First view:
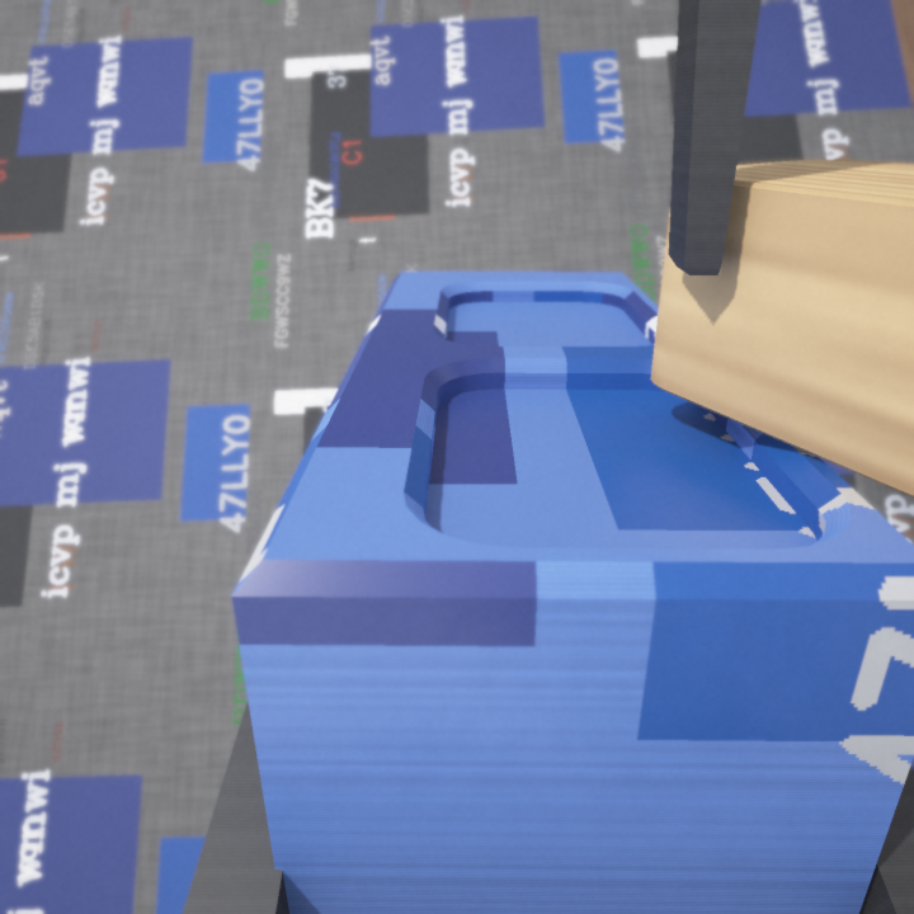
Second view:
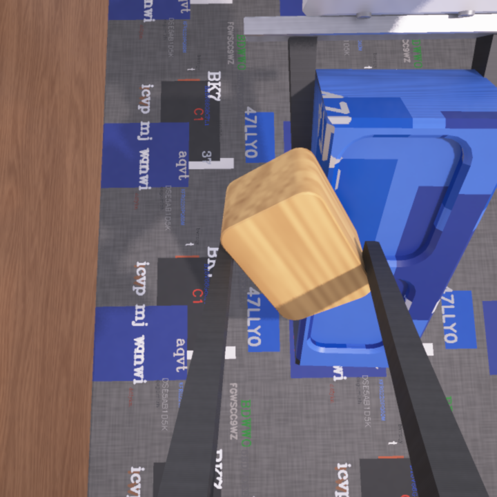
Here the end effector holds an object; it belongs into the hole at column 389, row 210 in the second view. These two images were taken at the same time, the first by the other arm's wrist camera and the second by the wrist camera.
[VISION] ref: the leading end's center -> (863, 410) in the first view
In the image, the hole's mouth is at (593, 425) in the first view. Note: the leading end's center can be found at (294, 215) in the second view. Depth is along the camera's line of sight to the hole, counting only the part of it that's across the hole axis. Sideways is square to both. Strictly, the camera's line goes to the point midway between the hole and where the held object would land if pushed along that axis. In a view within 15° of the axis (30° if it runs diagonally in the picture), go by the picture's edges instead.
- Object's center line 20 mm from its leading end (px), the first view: (905, 249)
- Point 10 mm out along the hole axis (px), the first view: (599, 348)
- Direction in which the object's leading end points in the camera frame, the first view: [0.01, 0.89, 0.46]
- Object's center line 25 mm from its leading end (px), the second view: (299, 260)
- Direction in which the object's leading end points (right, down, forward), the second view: [0.02, -0.65, 0.76]
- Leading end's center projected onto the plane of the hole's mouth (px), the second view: (294, 213)
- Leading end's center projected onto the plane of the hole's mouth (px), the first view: (861, 420)

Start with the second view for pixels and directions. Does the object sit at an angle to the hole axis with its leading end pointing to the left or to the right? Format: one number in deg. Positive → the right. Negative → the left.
-1

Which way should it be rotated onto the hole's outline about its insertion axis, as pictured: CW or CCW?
CW

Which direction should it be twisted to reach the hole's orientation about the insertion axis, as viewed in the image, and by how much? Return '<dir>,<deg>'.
clockwise,31

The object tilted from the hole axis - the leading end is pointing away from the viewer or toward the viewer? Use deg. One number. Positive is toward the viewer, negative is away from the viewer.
-2

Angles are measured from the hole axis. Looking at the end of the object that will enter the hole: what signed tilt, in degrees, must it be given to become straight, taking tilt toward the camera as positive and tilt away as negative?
2°

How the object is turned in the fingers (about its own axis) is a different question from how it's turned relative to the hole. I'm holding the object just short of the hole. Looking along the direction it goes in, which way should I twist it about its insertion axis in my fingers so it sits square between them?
Clockwise

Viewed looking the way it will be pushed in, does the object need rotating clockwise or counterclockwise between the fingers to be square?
clockwise

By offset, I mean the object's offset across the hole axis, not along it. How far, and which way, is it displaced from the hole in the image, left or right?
33.5 mm left

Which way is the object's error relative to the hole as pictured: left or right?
Left

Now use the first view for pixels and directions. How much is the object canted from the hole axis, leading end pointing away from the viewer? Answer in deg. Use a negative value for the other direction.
+3

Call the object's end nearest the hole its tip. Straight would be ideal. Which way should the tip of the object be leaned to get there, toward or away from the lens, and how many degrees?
Toward the lens, 3°
